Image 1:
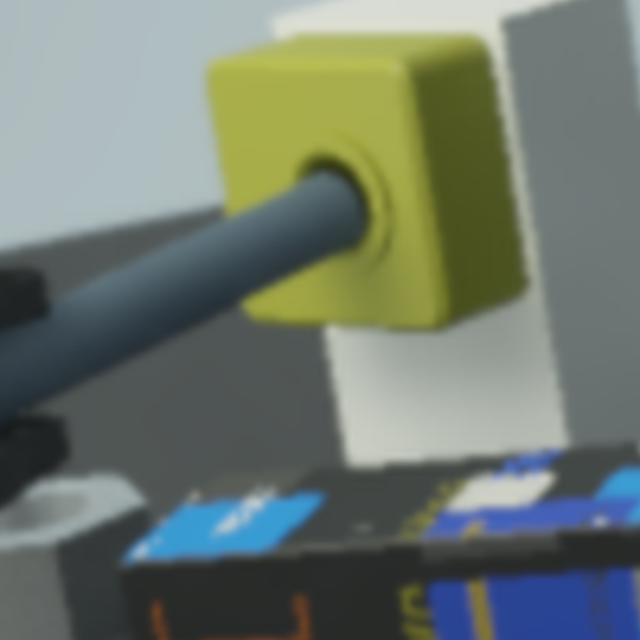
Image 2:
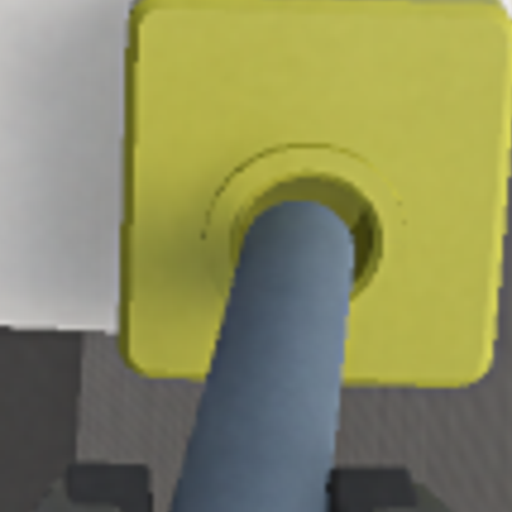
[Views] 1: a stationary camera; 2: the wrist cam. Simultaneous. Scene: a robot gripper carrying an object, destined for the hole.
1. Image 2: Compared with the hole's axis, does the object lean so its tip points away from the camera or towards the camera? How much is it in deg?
away, 1 degree
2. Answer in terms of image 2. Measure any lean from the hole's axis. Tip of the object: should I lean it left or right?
Left.
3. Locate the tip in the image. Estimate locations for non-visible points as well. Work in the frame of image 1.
x=333, y=212
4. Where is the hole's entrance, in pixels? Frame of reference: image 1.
x=332, y=205
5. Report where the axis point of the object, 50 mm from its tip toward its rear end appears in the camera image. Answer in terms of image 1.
x=90, y=331
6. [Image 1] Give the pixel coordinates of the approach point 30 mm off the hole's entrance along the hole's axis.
x=187, y=256
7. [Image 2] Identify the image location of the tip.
x=297, y=253
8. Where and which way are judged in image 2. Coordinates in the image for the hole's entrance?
x=306, y=244
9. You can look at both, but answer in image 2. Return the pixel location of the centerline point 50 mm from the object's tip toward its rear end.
x=261, y=449
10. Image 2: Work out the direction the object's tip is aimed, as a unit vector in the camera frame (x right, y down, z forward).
[0.17, -0.15, 0.97]
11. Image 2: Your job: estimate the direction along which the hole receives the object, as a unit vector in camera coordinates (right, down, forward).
[0.09, -0.16, 0.98]
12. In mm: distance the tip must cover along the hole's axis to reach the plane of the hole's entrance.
0.7 mm
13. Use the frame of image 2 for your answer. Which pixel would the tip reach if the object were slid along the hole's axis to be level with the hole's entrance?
x=297, y=251
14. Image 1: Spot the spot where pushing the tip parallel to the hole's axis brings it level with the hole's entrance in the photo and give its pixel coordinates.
x=337, y=211
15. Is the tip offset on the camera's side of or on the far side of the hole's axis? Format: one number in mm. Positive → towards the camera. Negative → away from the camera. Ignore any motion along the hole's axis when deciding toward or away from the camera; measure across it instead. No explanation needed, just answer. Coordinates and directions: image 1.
0.5
